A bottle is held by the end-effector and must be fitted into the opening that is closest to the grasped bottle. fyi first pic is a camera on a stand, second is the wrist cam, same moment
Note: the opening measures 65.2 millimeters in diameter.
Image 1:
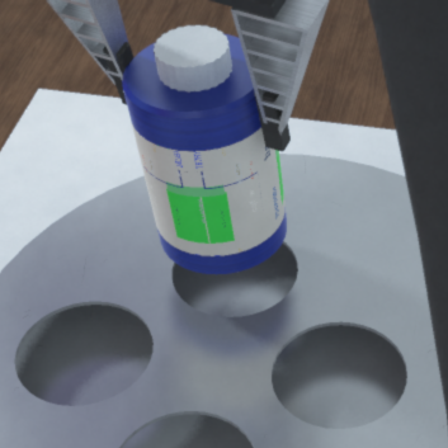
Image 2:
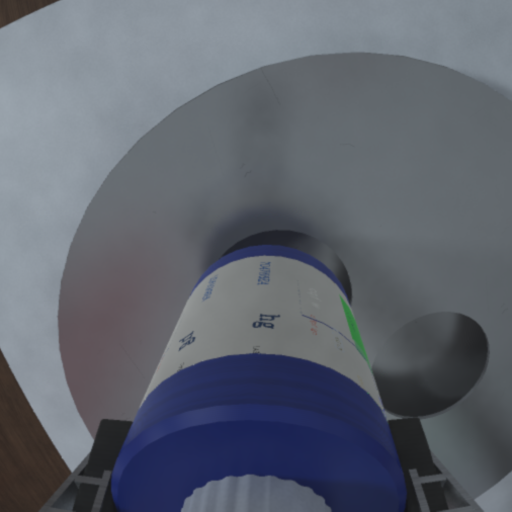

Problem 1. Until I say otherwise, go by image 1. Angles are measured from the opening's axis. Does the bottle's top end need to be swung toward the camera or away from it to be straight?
The top end needs to be swung toward the camera.
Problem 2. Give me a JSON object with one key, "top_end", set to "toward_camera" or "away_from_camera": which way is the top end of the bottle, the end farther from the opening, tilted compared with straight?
{"top_end": "away_from_camera"}
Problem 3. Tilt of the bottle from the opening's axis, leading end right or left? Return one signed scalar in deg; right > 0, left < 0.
1.9
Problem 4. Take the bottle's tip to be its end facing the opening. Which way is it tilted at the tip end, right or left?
right
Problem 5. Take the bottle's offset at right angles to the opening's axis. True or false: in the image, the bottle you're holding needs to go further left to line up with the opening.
False
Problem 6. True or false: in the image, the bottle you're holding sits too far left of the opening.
True
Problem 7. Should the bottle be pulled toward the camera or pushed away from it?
pulled
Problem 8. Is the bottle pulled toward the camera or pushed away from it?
pushed
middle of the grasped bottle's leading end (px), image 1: (224, 232)
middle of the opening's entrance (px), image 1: (235, 270)
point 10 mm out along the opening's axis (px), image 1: (233, 256)
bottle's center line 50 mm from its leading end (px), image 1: (210, 153)
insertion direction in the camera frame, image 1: [-0.03, 0.64, 0.77]
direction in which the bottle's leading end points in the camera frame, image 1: [0.00, 0.66, 0.76]
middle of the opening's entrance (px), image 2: (279, 301)
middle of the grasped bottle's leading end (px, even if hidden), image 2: (268, 321)
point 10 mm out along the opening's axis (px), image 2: (280, 311)
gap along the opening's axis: 23 mm
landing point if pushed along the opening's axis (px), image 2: (267, 296)
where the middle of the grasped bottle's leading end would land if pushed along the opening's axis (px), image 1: (228, 264)
